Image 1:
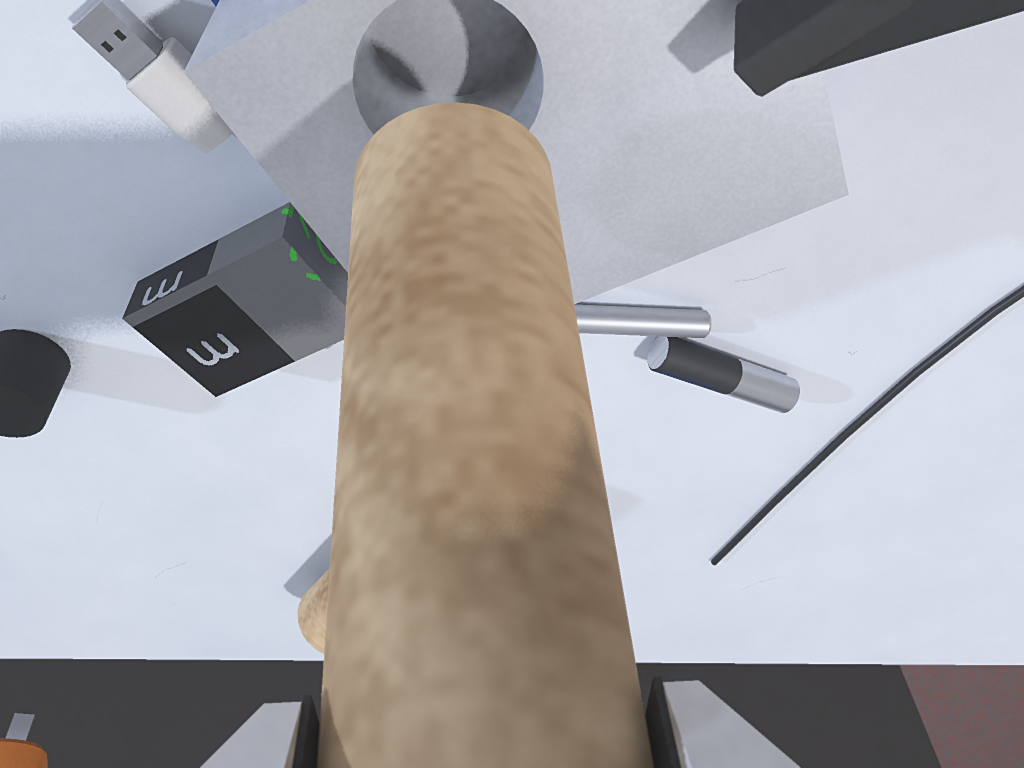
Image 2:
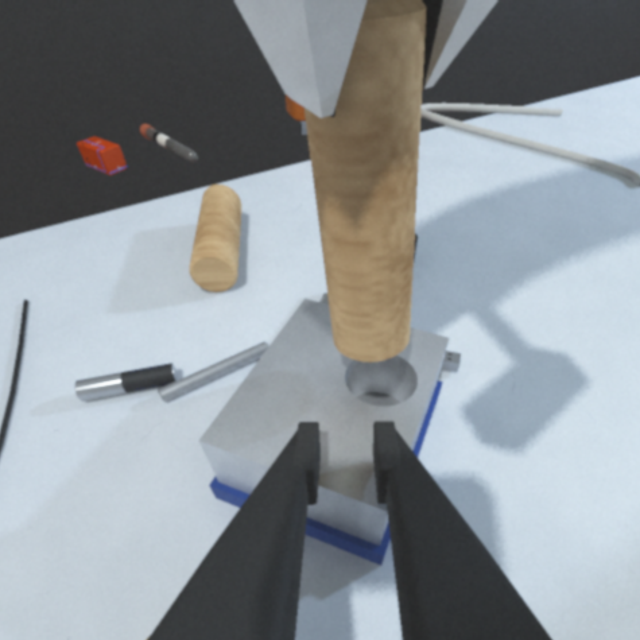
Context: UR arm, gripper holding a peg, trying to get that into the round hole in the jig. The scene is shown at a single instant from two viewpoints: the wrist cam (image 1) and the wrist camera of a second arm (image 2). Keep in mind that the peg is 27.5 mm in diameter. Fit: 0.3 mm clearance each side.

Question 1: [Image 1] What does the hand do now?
Tilt the peg's back end 7 degrees toward the viewer, pivoting on its leading end. Shift the peg 0.5 mm to the left and 6.5 mm toward the viewer. Then slide it straight in.
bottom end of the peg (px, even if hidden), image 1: (453, 180)
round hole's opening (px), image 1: (449, 87)
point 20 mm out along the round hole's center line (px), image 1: (449, 158)
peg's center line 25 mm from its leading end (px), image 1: (461, 311)
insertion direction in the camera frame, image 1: [-0.06, -0.72, 0.69]
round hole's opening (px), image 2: (381, 377)
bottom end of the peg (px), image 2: (371, 340)
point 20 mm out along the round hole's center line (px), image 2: (386, 339)
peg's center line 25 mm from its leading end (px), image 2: (369, 278)
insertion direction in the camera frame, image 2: [-0.02, 0.62, 0.79]
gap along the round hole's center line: 14.9 mm
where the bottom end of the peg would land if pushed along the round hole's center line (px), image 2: (368, 368)
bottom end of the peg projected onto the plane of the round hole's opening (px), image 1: (453, 128)
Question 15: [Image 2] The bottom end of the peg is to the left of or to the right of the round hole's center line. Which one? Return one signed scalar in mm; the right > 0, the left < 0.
-5.1
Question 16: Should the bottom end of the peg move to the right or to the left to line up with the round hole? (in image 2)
right
